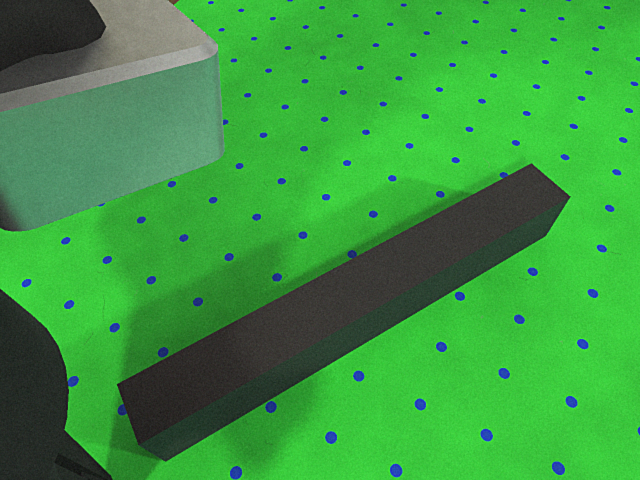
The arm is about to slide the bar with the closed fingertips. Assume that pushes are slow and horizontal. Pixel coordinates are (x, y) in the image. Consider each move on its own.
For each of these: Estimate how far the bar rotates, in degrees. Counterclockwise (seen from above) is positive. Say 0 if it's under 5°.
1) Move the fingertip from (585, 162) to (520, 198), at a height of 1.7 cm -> 0
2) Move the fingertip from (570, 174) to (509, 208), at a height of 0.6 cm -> 0
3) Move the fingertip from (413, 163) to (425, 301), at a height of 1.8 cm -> -21
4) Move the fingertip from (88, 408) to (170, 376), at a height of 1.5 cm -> 0
